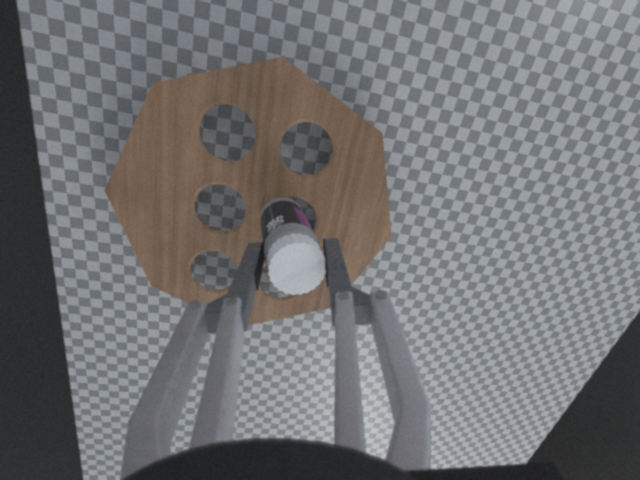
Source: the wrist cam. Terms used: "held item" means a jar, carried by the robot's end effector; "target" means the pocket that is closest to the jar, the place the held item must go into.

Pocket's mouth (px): (292, 220)
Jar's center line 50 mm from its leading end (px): (290, 245)
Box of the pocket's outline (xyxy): [268, 197, 316, 242]
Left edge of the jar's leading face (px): (262, 218)
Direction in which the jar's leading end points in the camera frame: [-0.20, -0.39, 0.90]
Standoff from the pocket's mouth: 4.4 mm
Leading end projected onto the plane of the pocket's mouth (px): (281, 215)
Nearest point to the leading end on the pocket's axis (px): (292, 223)
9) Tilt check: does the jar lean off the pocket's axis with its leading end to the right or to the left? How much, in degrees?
Left, 6 degrees
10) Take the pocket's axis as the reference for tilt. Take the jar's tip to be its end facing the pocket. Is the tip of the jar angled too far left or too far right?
Too far left
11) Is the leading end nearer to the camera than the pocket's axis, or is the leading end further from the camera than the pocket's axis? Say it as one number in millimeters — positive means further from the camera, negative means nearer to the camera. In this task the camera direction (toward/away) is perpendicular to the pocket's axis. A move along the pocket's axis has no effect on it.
-4.6
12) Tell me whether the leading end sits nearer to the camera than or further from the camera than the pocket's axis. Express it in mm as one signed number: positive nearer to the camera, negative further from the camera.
4.6
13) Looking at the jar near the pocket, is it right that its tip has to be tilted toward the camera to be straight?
Yes
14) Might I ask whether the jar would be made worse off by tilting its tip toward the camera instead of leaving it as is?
No
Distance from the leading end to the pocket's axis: 9.2 mm
